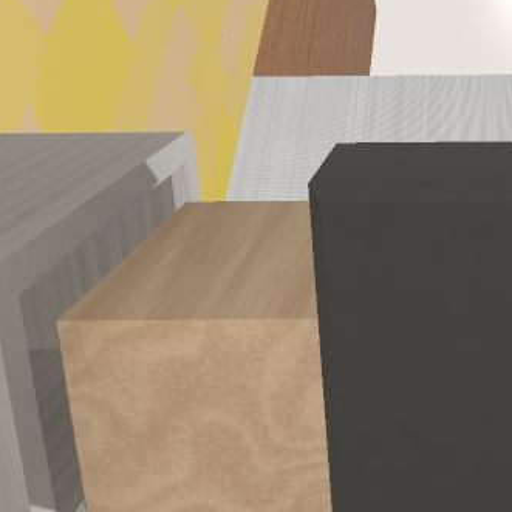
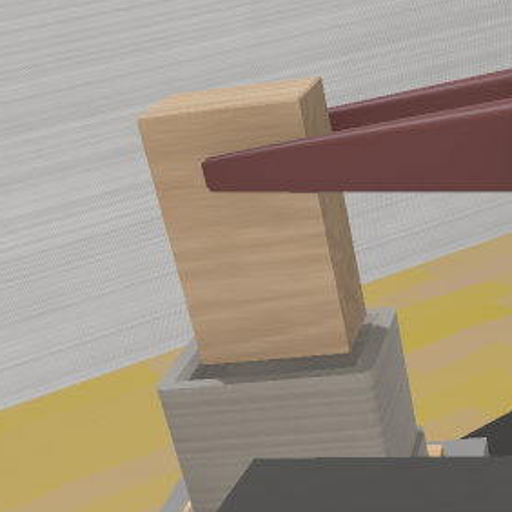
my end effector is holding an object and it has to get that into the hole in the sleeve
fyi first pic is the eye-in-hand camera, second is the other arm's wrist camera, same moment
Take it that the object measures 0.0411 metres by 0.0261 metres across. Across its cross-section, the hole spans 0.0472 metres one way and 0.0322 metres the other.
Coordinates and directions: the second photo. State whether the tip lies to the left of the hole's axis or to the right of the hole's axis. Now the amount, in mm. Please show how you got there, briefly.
Tip at (287, 340), hole at (280, 346)
Gap along the axis ≈ 1.5 mm
Pushed straight in, it lands at (288, 345)
Its miss has a component of 7.5 px to the right
Scale that way ≈ 3.6 px/mm
Offset = 7.5 / 3.6 = 2.1 mm
=> 2.1 mm right

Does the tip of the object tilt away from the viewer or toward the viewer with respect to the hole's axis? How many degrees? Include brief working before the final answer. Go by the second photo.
If it were straight, the object would be seen about 69° from end-on
It's seen about 69° from end-on
Its tail end leans 69 - 69 = 0°
=> 0°

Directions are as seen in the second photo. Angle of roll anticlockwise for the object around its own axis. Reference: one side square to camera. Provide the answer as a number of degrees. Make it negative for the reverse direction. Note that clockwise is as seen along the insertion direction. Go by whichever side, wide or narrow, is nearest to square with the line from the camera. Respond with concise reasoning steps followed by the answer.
Across its tip, its midline runs from (219, 346) to (356, 334)
Square to the camera, that would run from (216, 355) to (357, 326)
So it's rolled about 18° clockwise
=> -18
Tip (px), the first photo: (140, 336)
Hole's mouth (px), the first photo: (135, 329)
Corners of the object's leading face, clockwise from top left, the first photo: (54, 323), (182, 206), (198, 345), (84, 507)
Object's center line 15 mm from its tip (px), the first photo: (245, 335)
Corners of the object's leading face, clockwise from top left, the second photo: (231, 329), (364, 317), (348, 353), (205, 365)
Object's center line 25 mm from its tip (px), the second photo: (267, 255)
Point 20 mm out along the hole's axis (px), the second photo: (265, 279)
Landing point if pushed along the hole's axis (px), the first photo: (129, 336)

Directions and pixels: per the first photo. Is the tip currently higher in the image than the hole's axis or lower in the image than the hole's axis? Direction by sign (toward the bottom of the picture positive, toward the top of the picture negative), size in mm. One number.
1.0

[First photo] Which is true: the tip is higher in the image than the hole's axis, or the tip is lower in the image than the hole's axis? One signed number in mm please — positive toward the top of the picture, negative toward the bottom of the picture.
-1.0
